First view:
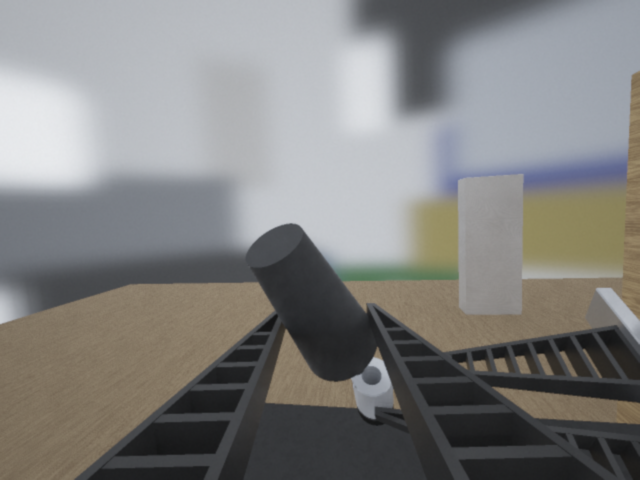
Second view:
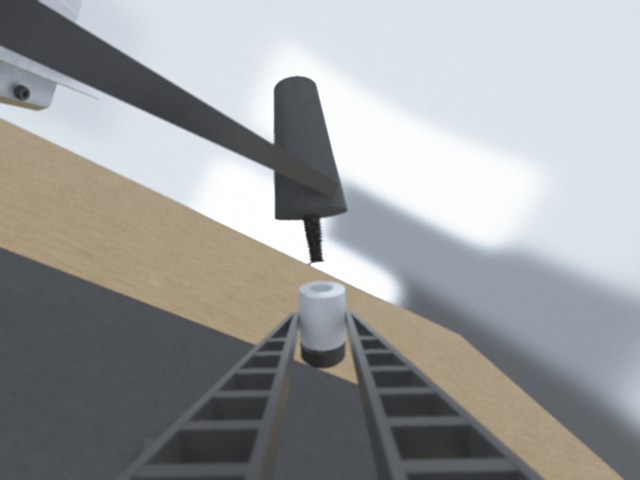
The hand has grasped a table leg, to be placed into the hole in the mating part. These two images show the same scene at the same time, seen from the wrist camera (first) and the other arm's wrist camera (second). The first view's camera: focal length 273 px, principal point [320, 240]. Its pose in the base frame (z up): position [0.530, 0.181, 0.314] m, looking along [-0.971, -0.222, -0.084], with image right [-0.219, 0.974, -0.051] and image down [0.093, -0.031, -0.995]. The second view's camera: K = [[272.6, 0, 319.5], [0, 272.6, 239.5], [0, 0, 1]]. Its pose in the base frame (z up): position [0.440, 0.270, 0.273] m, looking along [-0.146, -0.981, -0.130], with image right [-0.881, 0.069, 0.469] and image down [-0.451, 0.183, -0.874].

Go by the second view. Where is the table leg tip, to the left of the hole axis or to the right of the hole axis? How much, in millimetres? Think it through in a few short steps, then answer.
Tip at [316, 263], hole at [321, 288]
Gap along the axis ≈ 8.1 mm
Pushed straight in, it lands at [317, 283]
Its miss has a component of 4.3 px to the left
Scale that way ≈ 2.63 px/mm
Offset = 4.3 / 2.63 = 1.6 mm
Answer: Left, 1.6 mm

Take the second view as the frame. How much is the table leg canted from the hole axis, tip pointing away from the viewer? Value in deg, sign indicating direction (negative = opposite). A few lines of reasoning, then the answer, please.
If it were straight, the table leg would be seen about 76° from end-on
It's seen about 89° from end-on
Its tail end leans 89 - 76 = 13° away from the viewer, so its tip points toward the viewer
Answer: -13

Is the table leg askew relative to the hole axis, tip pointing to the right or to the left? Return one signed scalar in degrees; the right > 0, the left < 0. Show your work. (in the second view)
Tip at [316, 263]
50 mm back along its center line: [301, 137]
If it were straight, that would be at [313, 126]
The difference has a component of 13.4 px to the left
At about 2.67 px/mm, that's 13.4 / 2.67 = 5.0 mm
Its tail end leans asin(5.0 / 50) = 6° that way, so its tip points to the right
Answer: 6

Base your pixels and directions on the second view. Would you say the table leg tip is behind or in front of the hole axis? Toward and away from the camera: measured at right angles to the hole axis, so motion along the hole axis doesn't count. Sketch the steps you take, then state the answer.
The second view: tip at [316, 263], hole at [321, 288]
The first view: tip at [356, 366], hole at [371, 375]
Let g be the gap along the axis, d the offset away from the second view's camera, and s the offset to the right in the second view
s ≈ -1.6 mm
In the second view it looks 9.4 mm out along the axis: 0.94 g + 0.34 d = 9.4
In the first view it looks -5.6 mm across the axis (right is positive): -0.98 d + 0.19 s = -5.6
Solving: g = 8.0 mm, d = 5.4 mm
Answer: Behind
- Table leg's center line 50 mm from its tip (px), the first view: [304, 289]
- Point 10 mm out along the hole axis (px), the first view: [369, 361]
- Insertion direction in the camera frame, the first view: [0.17, 0.82, 0.54]
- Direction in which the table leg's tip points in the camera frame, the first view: [0.40, 0.74, 0.54]
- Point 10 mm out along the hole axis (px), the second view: [321, 261]
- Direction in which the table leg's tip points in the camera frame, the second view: [0.12, 0.99, -0.06]
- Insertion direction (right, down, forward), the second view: [0.02, 0.99, 0.17]
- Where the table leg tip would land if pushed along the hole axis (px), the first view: [358, 377]
